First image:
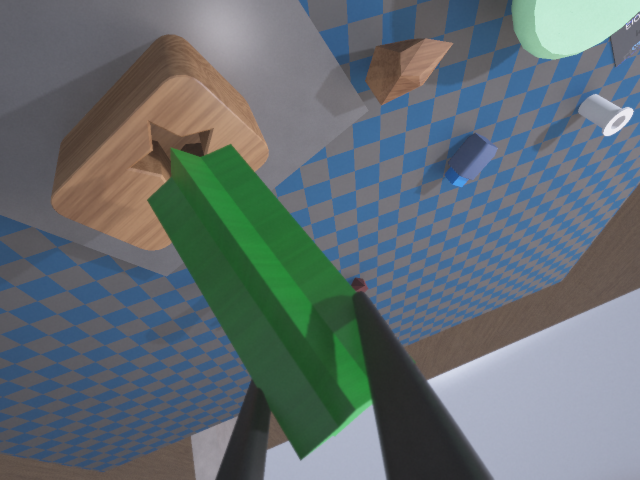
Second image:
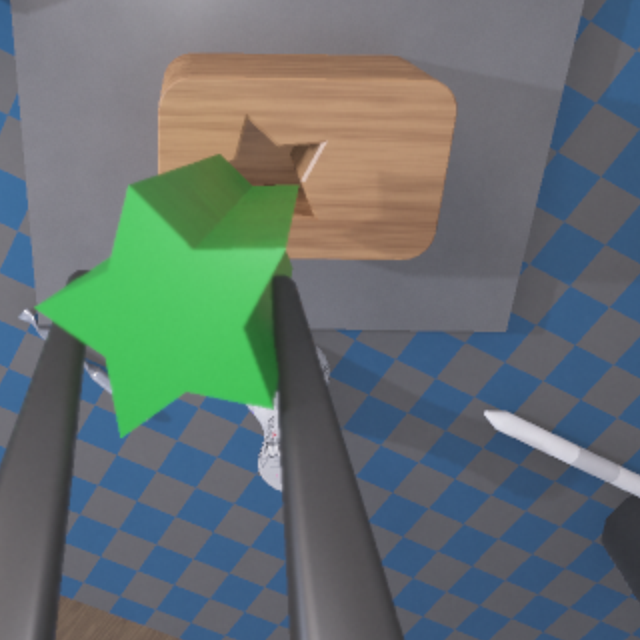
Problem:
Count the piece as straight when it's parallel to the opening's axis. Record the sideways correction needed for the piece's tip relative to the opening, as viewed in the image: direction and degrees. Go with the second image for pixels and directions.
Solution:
Left, 6°
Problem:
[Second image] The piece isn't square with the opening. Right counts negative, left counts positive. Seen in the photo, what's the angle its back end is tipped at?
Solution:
6°
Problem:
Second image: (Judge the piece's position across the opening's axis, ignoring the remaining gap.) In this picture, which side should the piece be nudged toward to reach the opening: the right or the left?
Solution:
It should be nudged toward the right.
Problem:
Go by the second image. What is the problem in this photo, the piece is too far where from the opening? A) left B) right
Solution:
A
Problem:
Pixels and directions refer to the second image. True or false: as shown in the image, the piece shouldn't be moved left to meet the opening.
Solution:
True
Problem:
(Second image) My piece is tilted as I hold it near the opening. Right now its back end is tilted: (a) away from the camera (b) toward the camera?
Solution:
b
